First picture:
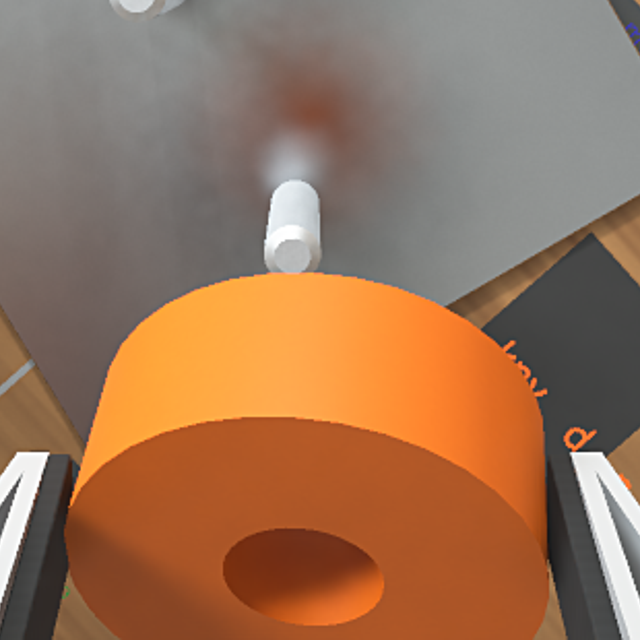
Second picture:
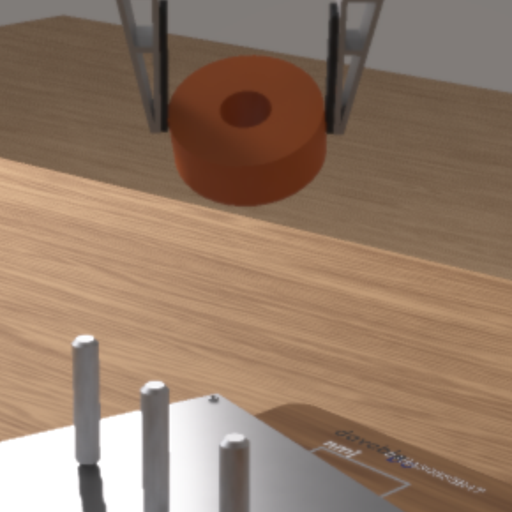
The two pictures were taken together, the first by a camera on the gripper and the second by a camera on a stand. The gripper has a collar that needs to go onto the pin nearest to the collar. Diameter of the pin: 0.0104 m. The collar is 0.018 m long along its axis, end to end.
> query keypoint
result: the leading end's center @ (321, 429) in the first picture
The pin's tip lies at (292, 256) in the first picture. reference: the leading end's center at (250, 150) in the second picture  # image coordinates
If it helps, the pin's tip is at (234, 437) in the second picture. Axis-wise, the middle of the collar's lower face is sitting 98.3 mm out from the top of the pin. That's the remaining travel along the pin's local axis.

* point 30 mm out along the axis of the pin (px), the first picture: (289, 298)
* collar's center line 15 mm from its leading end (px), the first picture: (306, 548)
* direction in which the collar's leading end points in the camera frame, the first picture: [0.11, -0.57, 0.82]
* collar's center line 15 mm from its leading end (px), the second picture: (246, 117)
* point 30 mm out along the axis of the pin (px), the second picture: (235, 354)
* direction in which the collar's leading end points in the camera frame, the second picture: [0.03, 0.63, 0.78]
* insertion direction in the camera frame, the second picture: [-0.03, 0.94, 0.33]
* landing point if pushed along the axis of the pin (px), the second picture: (247, 434)
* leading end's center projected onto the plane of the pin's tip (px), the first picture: (316, 240)
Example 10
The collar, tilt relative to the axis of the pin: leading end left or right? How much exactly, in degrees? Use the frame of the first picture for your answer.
right, 6.2°
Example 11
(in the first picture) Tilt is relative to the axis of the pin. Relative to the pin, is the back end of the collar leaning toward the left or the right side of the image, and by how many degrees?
Toward the left side, 6.2 degrees
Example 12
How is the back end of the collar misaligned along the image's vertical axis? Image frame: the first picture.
Tilted down
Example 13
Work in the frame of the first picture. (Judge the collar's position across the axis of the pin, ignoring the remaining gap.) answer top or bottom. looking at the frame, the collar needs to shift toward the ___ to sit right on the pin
bottom
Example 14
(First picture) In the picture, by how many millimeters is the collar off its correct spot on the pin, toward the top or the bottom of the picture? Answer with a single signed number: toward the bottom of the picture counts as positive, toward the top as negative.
-3 mm
